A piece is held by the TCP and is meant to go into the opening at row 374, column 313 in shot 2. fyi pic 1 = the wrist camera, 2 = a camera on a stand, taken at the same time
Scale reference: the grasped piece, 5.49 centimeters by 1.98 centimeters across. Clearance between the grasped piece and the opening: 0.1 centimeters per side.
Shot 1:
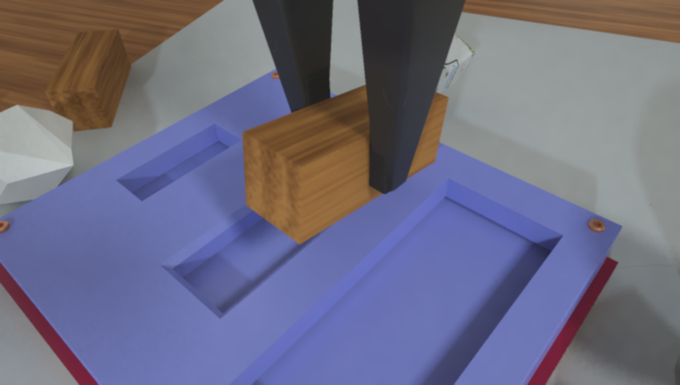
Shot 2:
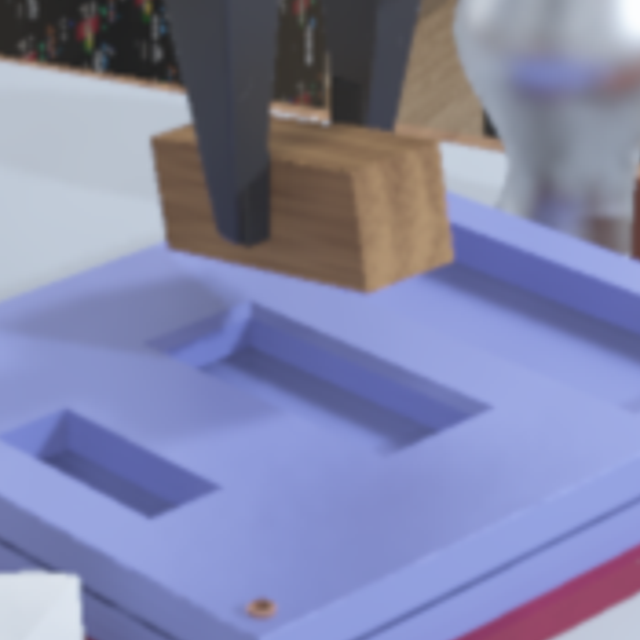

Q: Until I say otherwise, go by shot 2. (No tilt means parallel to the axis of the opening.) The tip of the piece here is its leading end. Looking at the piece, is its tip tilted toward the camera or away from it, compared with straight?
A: toward

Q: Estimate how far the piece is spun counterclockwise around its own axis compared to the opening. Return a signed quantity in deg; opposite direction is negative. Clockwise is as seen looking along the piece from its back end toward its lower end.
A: -2.1

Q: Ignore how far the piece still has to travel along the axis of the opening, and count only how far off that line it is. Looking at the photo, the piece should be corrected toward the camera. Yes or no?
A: Yes

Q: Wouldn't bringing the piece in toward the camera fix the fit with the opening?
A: Yes

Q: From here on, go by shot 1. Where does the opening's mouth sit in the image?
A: (275, 223)

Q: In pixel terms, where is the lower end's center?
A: (348, 181)

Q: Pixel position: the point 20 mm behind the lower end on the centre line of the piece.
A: (354, 116)

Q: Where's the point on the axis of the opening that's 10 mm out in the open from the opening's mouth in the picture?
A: (271, 198)

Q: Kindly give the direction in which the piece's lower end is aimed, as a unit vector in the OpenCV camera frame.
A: [-0.07, 0.81, 0.58]

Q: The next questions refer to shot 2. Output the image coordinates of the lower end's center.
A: (305, 255)

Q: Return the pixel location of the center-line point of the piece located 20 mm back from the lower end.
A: (290, 144)

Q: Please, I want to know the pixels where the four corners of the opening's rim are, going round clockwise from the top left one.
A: (157, 343), (249, 306), (478, 407), (385, 449)

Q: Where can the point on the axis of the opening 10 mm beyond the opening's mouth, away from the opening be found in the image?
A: (313, 321)

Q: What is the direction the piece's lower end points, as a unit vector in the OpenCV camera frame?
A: [0.14, 0.90, 0.40]

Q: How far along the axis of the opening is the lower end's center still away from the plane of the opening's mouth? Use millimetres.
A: 13 mm

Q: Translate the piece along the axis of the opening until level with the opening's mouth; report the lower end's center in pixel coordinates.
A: (306, 321)

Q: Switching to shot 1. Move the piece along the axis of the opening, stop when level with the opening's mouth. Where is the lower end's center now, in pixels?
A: (349, 214)
